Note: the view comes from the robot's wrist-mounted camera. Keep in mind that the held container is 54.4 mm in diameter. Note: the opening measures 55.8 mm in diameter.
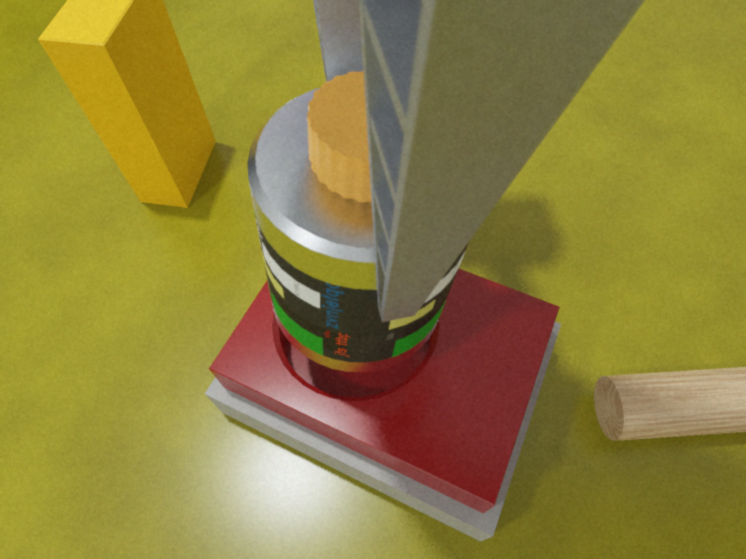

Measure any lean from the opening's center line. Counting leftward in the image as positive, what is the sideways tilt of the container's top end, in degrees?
-5°

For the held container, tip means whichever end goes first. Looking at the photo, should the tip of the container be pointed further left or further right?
It should be pointed further right.

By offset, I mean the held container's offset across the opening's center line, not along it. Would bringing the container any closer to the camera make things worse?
Yes

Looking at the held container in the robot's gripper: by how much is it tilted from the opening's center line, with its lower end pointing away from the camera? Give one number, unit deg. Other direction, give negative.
-1
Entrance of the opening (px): (355, 319)
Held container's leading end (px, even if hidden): (357, 295)
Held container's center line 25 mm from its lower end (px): (361, 252)
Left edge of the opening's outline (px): (278, 326)
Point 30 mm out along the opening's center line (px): (351, 276)
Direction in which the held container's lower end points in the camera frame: [-0.07, 0.52, 0.85]
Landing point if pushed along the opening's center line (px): (359, 320)
